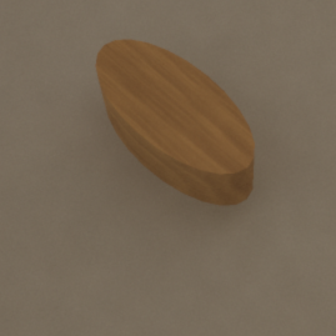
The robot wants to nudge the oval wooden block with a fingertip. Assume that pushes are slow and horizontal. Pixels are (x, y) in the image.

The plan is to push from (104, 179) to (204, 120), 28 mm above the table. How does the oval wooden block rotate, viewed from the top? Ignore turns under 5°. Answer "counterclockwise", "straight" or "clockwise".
counterclockwise
